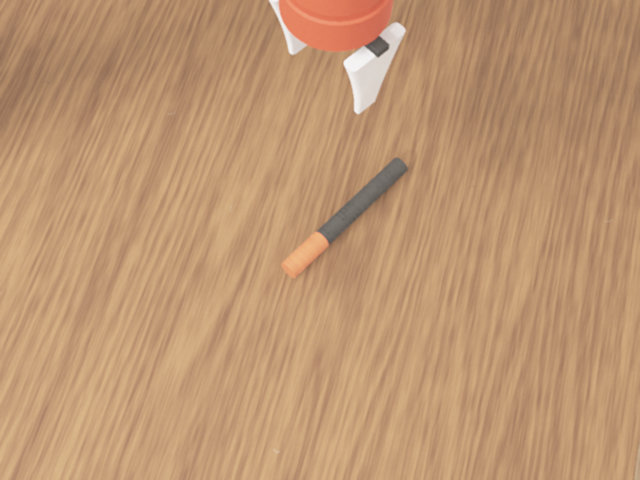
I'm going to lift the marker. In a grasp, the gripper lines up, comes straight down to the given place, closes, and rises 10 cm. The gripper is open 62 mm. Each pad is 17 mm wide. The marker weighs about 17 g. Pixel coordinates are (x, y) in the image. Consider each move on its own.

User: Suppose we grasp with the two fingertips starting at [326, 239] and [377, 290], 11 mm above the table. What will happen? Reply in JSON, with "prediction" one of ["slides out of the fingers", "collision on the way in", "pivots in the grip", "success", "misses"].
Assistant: {"prediction": "collision on the way in"}

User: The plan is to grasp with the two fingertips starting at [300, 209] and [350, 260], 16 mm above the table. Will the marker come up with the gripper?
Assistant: No

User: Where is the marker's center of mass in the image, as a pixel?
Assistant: [345, 216]

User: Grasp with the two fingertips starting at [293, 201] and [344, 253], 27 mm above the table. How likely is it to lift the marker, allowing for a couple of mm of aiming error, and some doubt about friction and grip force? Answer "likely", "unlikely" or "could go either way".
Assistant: unlikely

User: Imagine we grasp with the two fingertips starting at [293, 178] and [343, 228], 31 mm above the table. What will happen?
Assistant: The fingers miss it, and close on air.
